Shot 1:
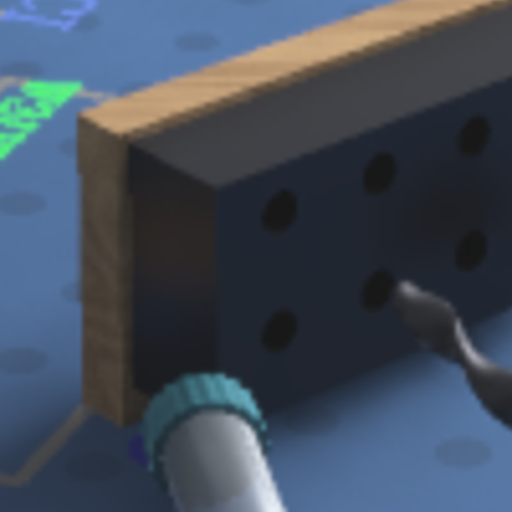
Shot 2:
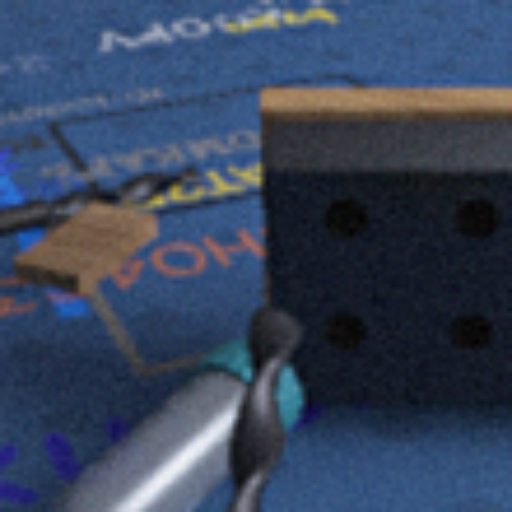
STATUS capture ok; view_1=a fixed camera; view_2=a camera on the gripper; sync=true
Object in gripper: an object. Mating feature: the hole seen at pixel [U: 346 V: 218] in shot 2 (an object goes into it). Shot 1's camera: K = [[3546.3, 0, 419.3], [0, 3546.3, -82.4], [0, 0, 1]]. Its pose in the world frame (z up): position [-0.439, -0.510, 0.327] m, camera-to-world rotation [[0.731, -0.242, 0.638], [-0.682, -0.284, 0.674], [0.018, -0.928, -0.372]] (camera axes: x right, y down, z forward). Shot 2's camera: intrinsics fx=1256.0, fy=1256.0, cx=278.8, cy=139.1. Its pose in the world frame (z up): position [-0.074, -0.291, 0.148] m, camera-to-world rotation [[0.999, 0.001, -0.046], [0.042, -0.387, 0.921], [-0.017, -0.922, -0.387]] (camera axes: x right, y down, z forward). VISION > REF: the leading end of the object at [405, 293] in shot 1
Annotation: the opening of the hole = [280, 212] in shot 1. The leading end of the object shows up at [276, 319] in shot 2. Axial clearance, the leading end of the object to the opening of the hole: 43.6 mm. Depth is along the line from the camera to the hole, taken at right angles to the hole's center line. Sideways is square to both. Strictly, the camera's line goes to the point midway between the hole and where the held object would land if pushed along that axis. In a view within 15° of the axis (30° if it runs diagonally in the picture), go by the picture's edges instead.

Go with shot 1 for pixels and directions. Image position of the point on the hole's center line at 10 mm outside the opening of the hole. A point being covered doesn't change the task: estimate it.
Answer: [317, 232]
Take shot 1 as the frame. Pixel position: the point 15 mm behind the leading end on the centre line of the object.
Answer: [460, 349]
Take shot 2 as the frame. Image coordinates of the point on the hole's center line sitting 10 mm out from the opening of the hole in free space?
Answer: [346, 244]
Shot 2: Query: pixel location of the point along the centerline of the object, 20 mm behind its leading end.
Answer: [259, 428]
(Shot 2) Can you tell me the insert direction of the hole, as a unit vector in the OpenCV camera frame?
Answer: [0.04, -0.39, 0.92]
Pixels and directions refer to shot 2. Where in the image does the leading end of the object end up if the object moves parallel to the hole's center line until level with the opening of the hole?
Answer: [287, 193]
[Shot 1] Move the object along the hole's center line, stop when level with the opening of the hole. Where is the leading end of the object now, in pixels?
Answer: [234, 204]
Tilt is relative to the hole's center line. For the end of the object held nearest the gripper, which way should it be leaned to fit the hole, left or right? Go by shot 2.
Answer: right
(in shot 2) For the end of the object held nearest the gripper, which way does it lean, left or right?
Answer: left
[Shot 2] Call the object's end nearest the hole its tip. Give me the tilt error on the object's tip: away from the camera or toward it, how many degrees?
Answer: Toward the camera, 16.0°
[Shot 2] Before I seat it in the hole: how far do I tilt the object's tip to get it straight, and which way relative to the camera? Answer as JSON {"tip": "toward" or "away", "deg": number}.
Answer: {"tip": "away", "deg": 16.0}
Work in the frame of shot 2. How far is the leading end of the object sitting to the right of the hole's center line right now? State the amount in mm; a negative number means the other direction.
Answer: -10.7
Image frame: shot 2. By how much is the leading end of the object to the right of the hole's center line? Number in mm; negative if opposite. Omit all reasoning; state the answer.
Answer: -10.7
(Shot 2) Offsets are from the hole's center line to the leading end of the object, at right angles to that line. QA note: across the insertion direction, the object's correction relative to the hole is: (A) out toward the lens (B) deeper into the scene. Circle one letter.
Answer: B
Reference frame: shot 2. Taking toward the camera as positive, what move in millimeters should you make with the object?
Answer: -4.7 mm
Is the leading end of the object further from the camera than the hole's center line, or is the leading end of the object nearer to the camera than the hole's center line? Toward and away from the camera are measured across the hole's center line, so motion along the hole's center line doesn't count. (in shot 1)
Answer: Nearer
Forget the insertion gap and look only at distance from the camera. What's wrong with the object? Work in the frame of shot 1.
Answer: Too close to the camera.
